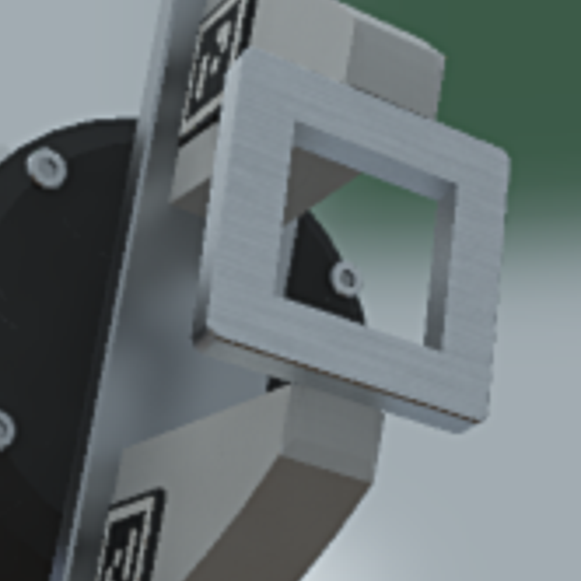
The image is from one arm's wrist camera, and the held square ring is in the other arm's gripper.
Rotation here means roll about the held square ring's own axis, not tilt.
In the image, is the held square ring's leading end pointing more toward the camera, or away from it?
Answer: Toward
